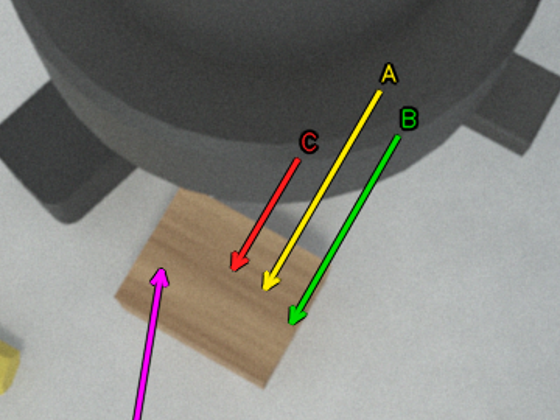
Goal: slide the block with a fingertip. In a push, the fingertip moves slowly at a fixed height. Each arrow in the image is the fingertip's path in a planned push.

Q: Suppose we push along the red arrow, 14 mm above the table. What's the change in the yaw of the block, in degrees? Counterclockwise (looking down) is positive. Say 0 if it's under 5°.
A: 0

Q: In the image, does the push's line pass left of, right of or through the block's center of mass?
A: Through it

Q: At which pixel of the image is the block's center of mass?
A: (224, 288)

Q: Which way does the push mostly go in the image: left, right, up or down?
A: down

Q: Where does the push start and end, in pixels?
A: From (297, 160) to (234, 267)
